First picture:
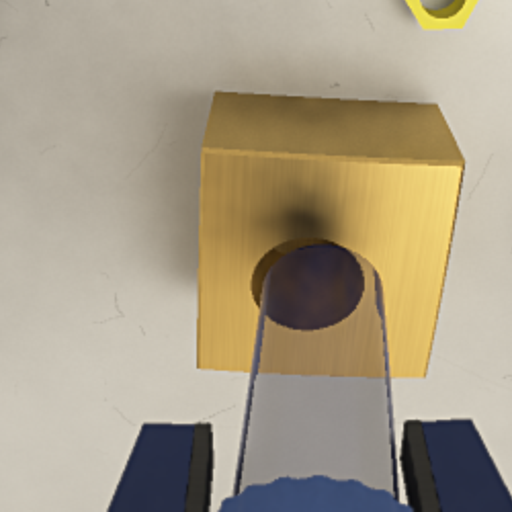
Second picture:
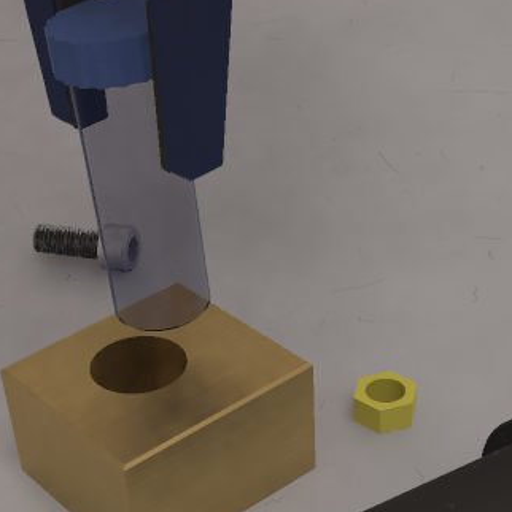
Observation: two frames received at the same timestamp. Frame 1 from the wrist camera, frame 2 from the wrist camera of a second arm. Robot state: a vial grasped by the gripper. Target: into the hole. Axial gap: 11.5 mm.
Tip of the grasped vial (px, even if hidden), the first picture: (322, 291)
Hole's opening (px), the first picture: (307, 285)
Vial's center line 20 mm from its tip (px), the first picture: (320, 371)
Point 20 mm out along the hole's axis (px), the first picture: (310, 355)
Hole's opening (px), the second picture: (138, 364)
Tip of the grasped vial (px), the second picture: (163, 307)
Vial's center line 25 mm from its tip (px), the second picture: (144, 194)
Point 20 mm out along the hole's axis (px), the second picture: (127, 280)
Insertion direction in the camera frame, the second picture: [0.09, 0.76, 0.65]
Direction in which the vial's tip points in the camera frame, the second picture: [0.14, 0.77, 0.62]
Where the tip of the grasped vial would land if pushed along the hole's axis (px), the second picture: (168, 353)
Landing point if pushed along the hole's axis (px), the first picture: (320, 254)
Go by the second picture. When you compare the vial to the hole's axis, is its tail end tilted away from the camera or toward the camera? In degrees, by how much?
2 degrees away
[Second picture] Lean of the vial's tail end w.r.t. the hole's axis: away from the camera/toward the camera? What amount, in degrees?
2 degrees away
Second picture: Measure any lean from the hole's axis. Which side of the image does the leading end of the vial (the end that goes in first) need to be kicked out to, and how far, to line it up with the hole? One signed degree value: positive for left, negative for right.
3°
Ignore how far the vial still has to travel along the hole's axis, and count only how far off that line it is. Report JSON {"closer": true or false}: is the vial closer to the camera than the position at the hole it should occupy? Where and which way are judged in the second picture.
{"closer": false}
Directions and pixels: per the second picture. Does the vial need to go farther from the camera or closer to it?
Closer to the camera, by 2.3 mm.
